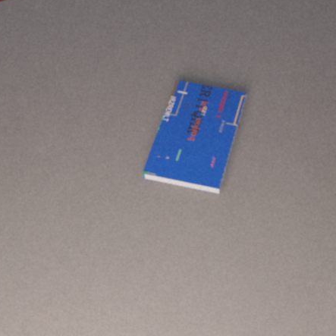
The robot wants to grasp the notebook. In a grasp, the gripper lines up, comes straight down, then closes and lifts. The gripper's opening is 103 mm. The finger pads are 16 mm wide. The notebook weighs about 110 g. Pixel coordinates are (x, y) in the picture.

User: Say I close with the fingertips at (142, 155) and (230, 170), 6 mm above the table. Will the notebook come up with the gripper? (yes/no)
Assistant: yes
